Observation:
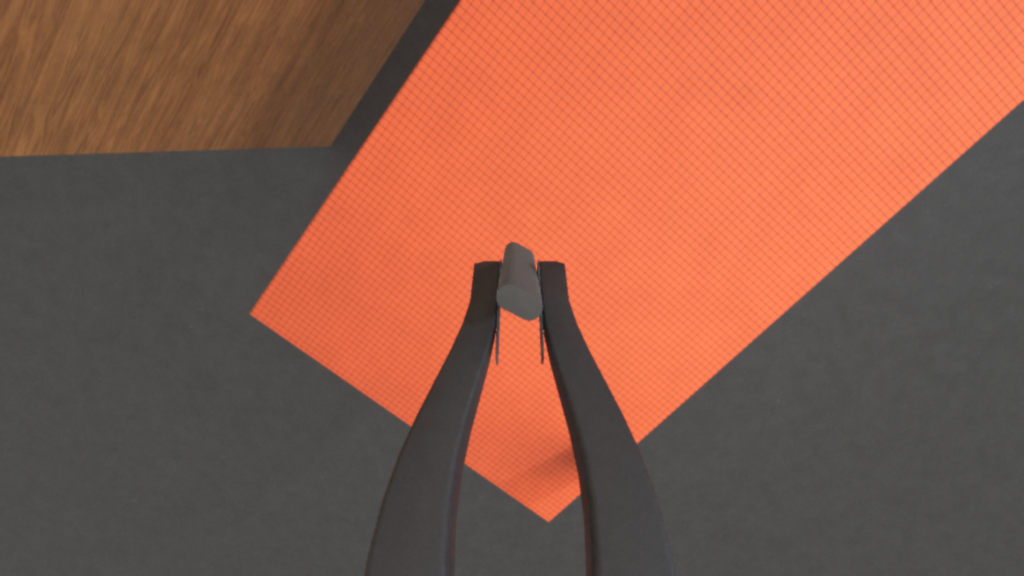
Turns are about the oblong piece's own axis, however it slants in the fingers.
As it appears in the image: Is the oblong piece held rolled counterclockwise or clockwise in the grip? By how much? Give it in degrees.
29° clockwise
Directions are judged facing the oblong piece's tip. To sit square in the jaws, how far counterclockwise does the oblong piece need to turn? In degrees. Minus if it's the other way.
-29
